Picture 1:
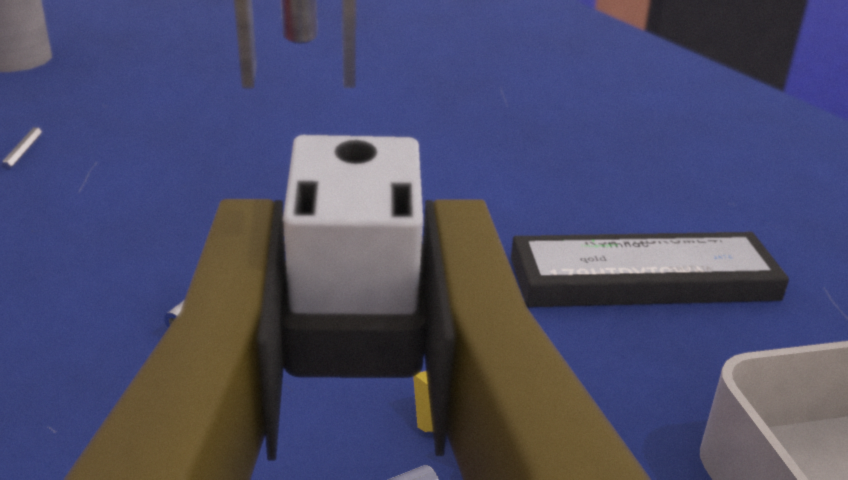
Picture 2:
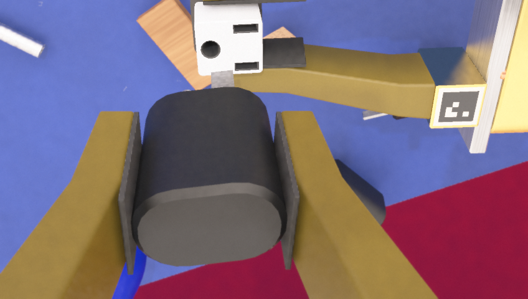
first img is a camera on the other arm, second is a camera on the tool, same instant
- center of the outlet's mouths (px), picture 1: (354, 176)
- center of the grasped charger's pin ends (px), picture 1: (299, 58)
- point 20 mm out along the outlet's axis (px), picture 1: (355, 44)
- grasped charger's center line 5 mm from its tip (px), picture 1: (298, 23)
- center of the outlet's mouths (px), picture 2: (229, 48)
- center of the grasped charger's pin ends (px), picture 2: (207, 93)
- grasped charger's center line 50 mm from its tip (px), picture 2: (209, 207)
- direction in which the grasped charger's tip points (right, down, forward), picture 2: [-0.09, -0.59, 0.80]
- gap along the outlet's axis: 13.7 mm
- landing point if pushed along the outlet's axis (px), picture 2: (206, 71)
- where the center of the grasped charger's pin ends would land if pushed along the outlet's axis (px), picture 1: (303, 143)
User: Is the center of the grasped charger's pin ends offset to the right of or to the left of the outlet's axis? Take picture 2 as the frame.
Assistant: left
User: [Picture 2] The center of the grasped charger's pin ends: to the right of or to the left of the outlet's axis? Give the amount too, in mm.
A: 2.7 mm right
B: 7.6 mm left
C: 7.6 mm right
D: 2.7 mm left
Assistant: B
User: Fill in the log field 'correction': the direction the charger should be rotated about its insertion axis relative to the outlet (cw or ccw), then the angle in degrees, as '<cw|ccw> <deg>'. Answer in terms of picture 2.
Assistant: cw 3.5
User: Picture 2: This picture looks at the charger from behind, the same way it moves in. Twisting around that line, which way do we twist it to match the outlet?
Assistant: Clockwise.
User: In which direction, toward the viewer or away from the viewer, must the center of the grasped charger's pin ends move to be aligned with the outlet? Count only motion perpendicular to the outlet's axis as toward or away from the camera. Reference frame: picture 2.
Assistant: toward
